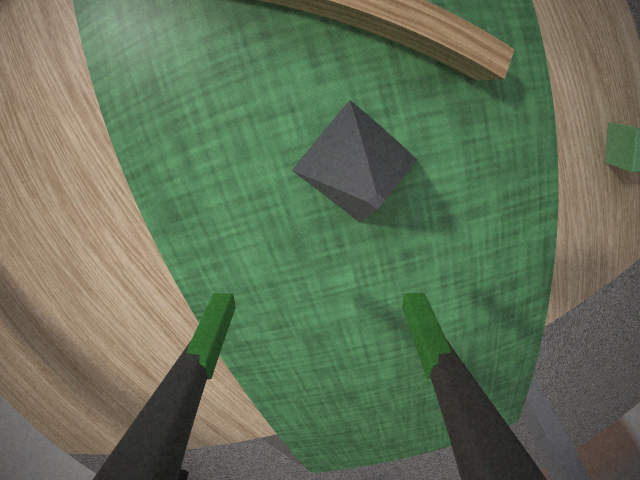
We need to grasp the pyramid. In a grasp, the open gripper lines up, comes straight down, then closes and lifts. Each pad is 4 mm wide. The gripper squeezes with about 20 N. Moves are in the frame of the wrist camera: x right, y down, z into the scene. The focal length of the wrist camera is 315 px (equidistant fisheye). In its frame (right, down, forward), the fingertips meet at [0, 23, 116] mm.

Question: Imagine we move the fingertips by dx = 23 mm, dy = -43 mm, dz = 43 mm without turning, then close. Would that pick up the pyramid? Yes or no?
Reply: No

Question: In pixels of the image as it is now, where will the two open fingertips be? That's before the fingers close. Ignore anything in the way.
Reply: [300, 201] and [423, 202]
